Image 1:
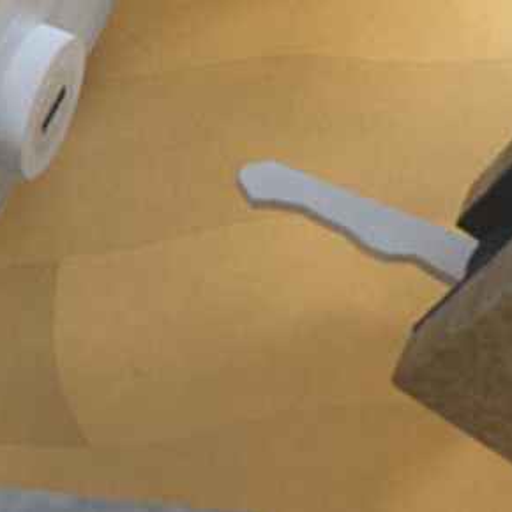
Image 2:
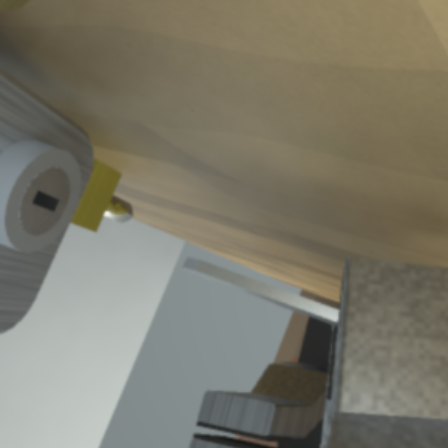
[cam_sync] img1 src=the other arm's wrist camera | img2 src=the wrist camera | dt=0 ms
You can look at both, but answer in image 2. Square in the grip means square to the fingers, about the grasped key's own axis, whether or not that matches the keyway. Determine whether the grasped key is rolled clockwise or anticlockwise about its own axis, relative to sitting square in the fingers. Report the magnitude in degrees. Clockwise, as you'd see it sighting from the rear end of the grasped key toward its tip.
anticlockwise, 10°
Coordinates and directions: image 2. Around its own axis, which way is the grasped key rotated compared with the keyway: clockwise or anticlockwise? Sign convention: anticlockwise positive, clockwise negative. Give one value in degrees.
-7
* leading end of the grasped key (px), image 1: (239, 176)
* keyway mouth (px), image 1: (53, 109)
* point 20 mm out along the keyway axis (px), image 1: (193, 165)
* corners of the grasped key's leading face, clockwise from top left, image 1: (244, 165), (241, 175), (235, 187), (238, 176)
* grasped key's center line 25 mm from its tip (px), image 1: (426, 250)
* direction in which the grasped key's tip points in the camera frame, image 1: [-0.91, -0.40, 0.14]
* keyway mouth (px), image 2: (46, 201)
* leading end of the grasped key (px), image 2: (186, 263)
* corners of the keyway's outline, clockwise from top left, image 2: (37, 190), (59, 199), (54, 212), (31, 203)
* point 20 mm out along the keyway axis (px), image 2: (155, 241)
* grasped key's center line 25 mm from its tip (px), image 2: (320, 312)
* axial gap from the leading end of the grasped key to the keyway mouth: 26.3 mm
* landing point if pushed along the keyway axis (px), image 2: (42, 210)
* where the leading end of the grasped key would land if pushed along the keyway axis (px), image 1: (52, 101)
